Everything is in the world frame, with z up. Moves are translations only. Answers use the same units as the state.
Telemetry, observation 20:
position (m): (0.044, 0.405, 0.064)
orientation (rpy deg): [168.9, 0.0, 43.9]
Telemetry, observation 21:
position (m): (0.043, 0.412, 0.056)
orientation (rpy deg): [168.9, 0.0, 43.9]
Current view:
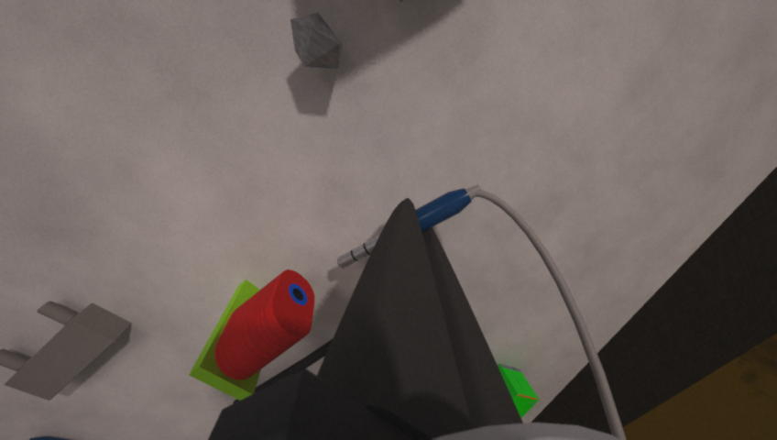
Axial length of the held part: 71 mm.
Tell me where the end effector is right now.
(0.043, 0.412, 0.056)
